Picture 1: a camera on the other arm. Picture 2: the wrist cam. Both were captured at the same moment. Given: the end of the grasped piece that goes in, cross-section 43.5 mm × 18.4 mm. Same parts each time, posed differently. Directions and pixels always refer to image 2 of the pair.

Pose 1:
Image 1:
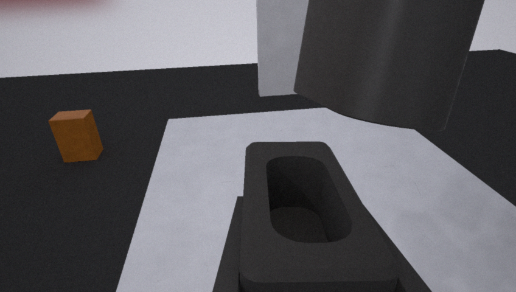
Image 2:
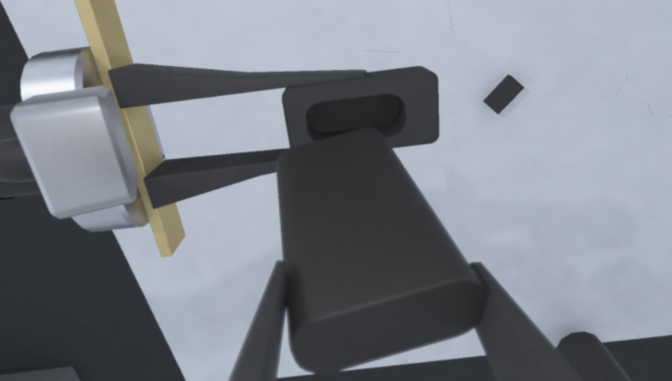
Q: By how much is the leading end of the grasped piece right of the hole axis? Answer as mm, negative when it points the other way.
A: -11.9

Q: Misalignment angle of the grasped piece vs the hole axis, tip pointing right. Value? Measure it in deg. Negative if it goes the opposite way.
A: -7

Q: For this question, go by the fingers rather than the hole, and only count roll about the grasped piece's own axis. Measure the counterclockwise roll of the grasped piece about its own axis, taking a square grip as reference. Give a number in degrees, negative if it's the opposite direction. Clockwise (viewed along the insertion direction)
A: 14

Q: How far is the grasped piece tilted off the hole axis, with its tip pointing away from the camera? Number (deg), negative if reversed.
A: -9

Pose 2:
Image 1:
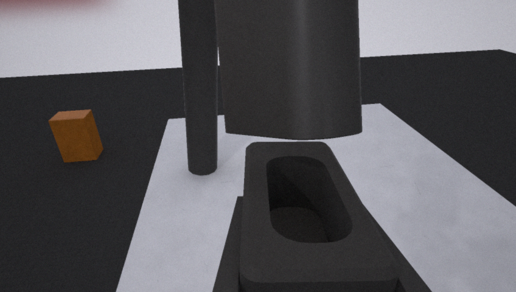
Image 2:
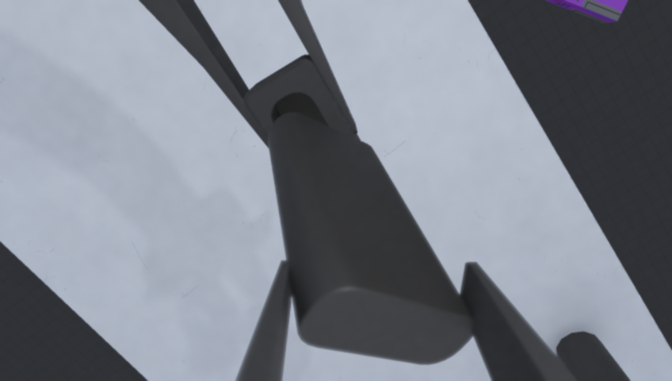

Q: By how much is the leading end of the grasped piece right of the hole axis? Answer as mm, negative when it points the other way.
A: 4.7

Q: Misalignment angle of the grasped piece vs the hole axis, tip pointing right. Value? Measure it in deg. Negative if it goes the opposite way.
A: -12

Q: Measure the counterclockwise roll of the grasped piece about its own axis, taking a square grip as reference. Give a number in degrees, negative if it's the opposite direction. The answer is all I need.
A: -29

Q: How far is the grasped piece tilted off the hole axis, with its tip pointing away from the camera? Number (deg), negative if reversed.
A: -10

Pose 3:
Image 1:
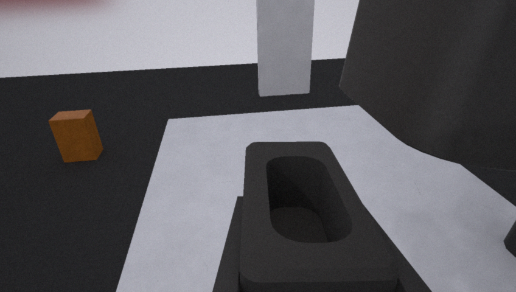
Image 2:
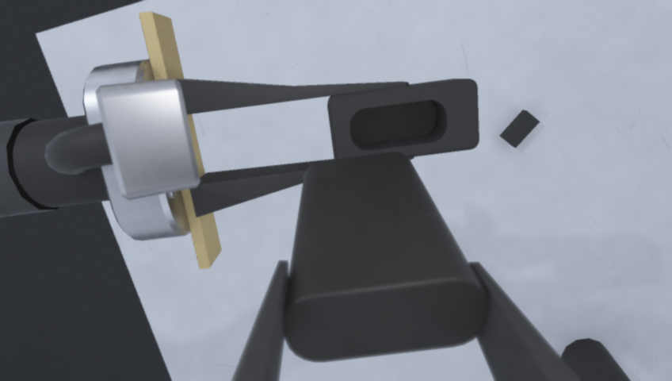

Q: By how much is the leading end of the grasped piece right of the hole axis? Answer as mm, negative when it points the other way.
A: -20.0

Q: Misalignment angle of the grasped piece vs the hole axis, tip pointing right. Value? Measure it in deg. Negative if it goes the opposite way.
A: 0

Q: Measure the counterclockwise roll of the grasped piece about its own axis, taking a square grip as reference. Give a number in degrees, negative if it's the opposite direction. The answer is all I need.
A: 9

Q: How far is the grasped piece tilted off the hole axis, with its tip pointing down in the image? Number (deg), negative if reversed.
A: -8
